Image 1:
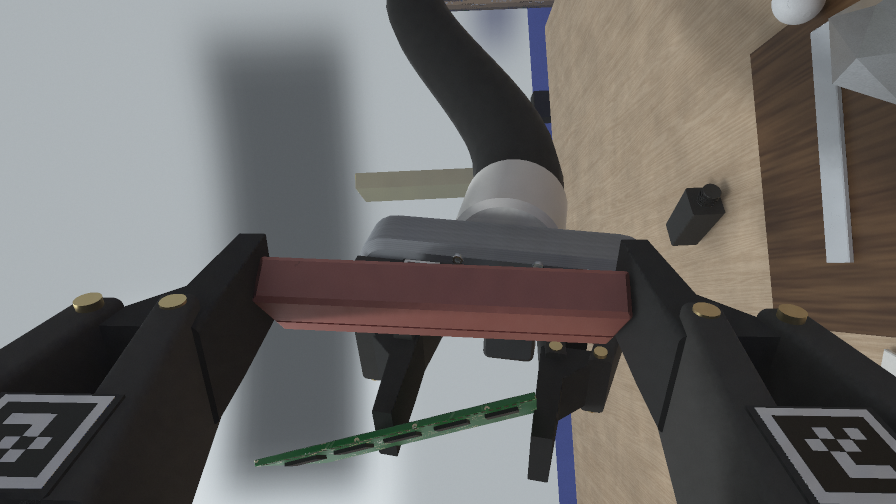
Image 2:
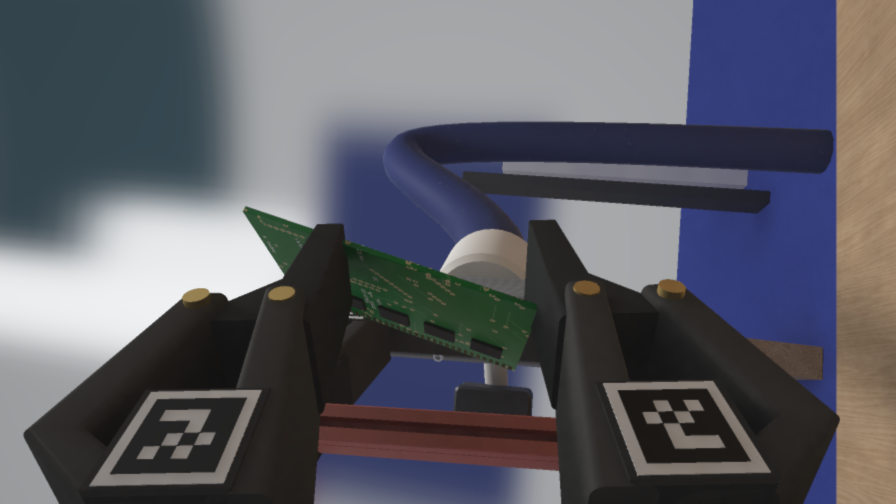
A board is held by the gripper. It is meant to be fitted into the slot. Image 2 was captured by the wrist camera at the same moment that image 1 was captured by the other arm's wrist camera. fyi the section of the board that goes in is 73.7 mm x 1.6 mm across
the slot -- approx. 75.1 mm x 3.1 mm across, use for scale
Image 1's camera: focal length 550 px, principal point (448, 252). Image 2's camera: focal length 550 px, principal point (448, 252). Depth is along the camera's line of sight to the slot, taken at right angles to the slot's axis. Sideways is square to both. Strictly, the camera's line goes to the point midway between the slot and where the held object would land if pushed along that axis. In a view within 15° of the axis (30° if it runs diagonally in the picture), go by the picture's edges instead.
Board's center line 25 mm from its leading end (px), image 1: (413, 433)

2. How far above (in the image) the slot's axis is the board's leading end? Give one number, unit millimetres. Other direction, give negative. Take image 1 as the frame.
-28

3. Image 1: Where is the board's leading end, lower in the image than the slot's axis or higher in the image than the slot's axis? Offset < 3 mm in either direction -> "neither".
Lower
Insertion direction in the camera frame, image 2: [0.12, 0.51, 0.85]
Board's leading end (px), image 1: (392, 429)

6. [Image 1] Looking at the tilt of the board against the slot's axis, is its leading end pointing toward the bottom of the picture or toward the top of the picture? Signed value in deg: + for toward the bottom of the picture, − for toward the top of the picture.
3
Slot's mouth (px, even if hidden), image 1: (444, 316)
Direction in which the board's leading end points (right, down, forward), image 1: [-0.15, -0.34, -0.93]
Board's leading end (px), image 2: (402, 328)
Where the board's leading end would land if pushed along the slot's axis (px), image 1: (388, 427)

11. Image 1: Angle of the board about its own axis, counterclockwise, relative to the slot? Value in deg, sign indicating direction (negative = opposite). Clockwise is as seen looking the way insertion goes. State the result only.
-15

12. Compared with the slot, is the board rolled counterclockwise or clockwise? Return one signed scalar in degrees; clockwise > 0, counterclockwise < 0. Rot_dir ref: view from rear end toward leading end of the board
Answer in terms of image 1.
15

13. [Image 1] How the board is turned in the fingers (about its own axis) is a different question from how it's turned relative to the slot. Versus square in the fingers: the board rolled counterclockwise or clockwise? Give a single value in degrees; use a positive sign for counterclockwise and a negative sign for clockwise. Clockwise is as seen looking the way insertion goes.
-21
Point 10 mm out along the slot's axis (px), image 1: (445, 326)
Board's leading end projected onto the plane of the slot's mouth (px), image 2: (406, 336)
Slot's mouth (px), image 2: (432, 428)
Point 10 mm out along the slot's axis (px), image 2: (427, 420)
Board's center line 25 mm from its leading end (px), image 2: (395, 298)
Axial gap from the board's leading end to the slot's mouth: 7 mm

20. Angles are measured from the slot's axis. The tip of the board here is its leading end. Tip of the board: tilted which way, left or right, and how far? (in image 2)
4° to the left

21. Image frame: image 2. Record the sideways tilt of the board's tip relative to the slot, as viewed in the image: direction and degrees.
Left, 4°
